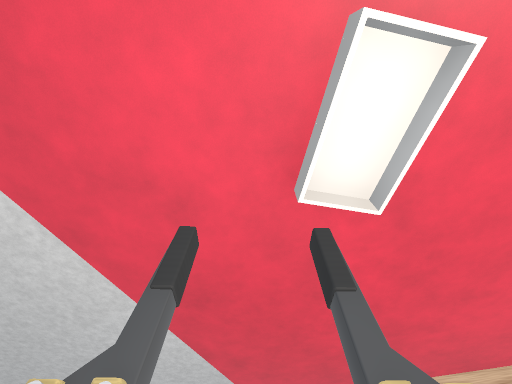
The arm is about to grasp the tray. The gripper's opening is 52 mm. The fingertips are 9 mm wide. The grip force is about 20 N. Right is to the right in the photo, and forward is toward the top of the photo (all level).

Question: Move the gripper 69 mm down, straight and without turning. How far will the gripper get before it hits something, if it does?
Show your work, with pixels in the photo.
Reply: Path of the gripper's tip: [254, 236] to [255, 172]
Height above the table: 106 mm to 37 mm
Nothing is in the way.
Answer: All the way
